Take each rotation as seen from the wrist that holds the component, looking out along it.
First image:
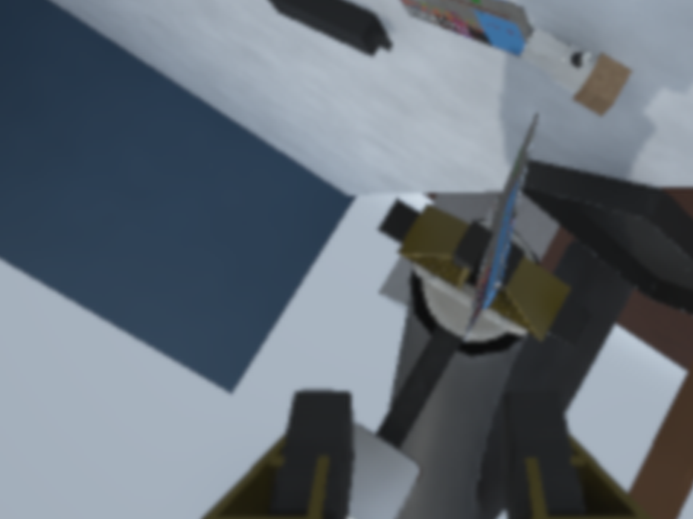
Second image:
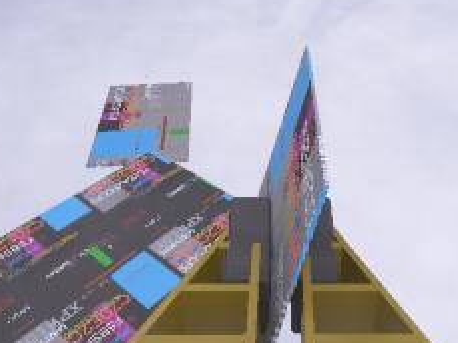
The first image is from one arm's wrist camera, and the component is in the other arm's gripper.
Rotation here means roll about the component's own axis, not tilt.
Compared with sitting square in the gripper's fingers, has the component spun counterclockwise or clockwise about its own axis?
Clockwise

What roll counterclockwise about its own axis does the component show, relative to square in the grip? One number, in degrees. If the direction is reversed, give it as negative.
-16
